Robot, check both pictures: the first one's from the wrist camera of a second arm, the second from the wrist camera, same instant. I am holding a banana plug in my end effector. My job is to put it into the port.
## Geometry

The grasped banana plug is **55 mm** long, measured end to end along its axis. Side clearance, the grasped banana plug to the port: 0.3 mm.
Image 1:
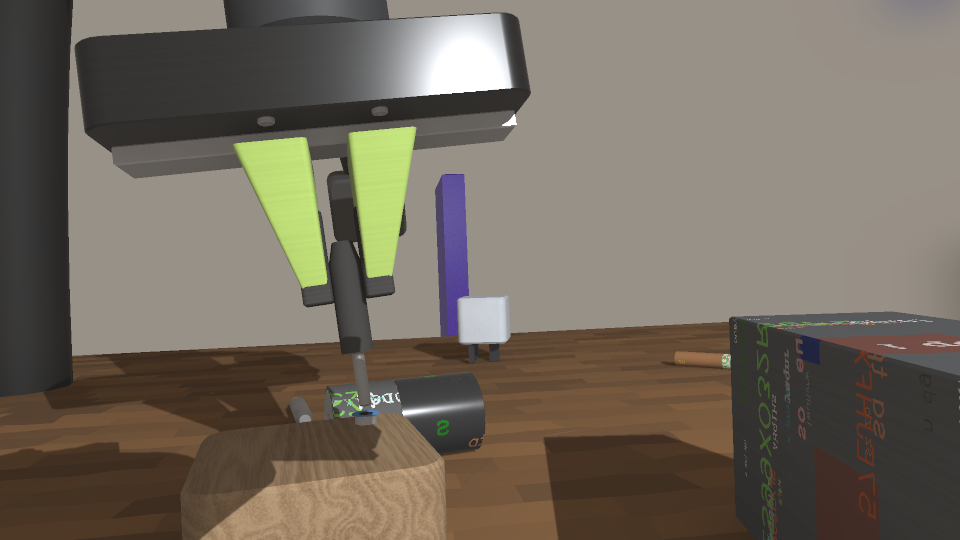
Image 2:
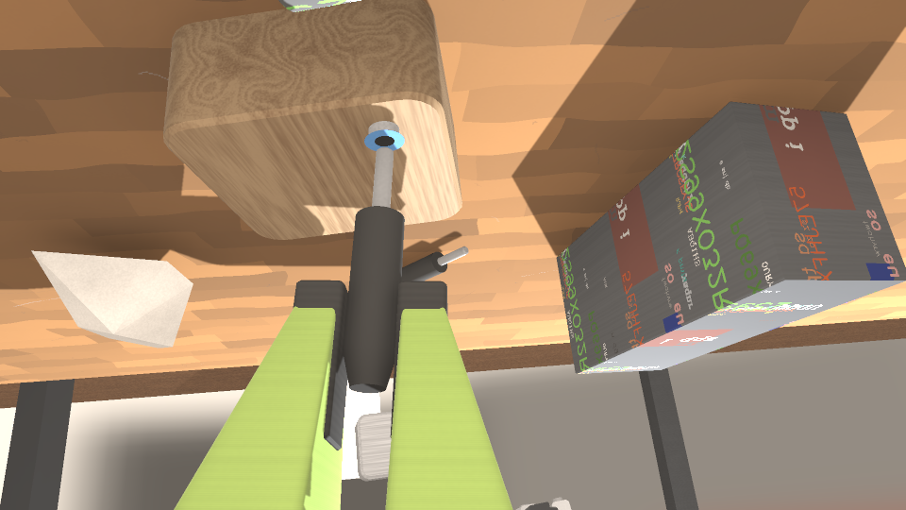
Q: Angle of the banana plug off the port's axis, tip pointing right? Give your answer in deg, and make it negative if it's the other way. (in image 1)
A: +5.9

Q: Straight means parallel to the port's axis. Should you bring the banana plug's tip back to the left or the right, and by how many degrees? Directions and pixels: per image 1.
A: The left, 5.9°

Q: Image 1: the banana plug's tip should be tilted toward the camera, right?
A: no
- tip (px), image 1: (365, 405)
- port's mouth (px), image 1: (365, 413)
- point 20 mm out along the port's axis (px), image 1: (363, 353)
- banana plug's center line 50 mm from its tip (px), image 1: (343, 256)
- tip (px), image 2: (385, 150)
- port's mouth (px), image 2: (384, 141)
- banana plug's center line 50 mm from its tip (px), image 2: (369, 362)
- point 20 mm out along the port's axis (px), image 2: (389, 219)
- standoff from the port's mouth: 3 mm
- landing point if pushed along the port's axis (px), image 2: (384, 141)
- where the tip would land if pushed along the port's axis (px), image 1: (365, 413)
